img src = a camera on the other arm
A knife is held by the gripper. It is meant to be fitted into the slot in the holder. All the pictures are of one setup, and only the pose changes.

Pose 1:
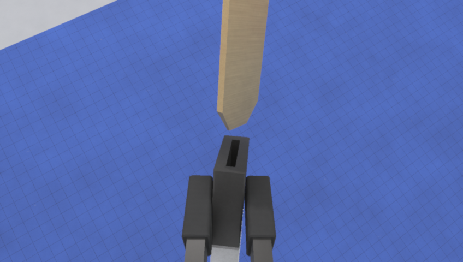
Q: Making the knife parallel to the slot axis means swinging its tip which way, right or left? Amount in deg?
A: right, 1.0 deg
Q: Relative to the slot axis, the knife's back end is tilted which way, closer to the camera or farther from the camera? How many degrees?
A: farther, 0.6 deg
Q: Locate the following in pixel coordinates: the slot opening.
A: [233, 151]
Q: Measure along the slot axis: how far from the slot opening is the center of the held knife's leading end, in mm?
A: 11.9 mm

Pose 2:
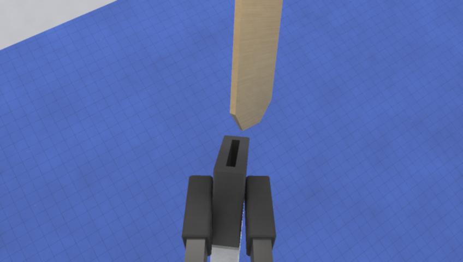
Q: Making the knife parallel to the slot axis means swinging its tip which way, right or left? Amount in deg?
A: left, 0.2 deg
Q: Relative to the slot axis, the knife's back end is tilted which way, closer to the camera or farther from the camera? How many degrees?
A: closer, 3.2 deg
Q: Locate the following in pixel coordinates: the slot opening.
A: [233, 151]
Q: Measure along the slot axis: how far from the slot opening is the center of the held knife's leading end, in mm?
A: 11.8 mm

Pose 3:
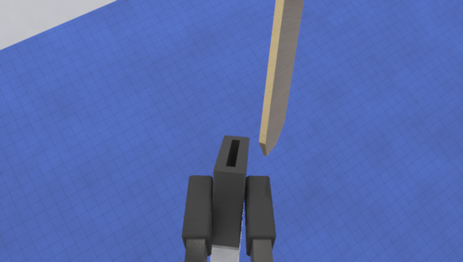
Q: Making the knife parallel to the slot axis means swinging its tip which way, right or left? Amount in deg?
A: right, 0.9 deg
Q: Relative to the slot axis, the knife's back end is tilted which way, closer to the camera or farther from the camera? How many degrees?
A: closer, 3.2 deg
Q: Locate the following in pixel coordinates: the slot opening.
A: [233, 151]
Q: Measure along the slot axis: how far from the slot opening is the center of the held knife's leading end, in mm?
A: 2.4 mm

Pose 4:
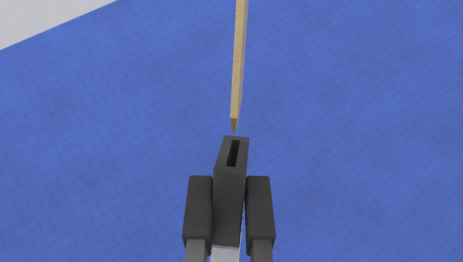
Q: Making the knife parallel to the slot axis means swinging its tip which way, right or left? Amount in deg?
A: 0.0 deg
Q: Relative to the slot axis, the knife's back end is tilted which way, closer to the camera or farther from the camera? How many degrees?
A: 0.0 deg
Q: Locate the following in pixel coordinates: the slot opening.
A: [233, 151]
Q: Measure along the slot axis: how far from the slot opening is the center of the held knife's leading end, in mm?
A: 10.1 mm

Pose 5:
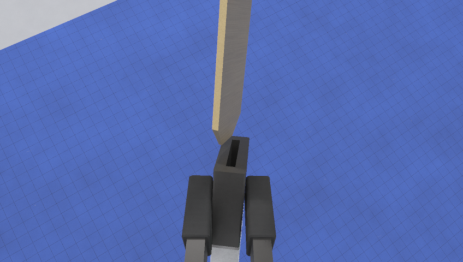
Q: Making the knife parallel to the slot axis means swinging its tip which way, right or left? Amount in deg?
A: right, 1.7 deg
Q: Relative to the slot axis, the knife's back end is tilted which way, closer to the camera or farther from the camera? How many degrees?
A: closer, 0.1 deg
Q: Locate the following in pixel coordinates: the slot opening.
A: [233, 151]
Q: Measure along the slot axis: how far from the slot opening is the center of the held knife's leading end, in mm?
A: 4.6 mm

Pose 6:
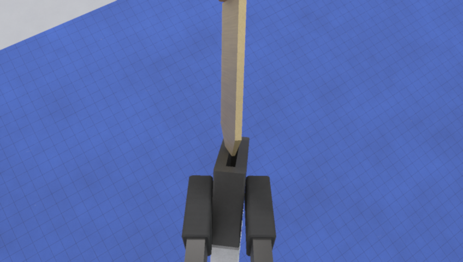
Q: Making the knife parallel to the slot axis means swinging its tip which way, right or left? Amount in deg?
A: left, 1.8 deg
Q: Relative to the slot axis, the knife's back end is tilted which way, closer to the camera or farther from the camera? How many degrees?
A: farther, 5.7 deg
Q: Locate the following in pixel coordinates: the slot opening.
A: [233, 151]
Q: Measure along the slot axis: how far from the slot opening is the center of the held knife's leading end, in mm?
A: 1.0 mm
